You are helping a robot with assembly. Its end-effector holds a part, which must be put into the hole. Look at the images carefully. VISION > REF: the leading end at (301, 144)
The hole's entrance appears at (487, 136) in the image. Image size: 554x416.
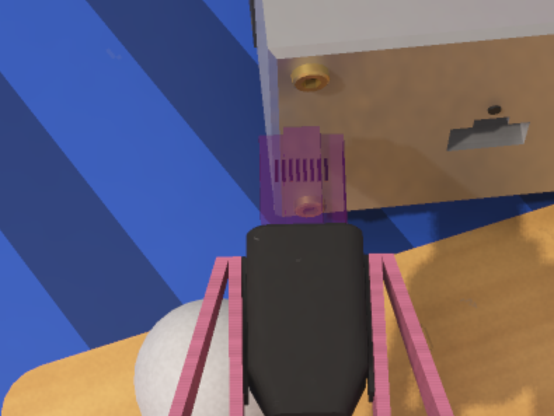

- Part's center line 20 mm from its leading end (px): (305, 277)
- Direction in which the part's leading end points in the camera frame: [-0.03, -0.94, 0.35]
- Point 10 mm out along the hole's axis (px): (497, 196)
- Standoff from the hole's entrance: 6.1 mm
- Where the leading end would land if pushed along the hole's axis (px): (296, 106)
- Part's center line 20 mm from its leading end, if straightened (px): (316, 276)
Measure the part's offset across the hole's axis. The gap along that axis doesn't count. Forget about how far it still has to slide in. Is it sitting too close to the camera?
Yes
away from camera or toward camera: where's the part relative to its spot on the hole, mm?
toward camera, 17.9 mm
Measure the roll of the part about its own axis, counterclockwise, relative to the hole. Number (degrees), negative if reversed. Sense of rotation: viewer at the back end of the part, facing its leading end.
0
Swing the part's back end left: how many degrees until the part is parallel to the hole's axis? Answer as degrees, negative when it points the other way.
-4
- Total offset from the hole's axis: 32.1 mm
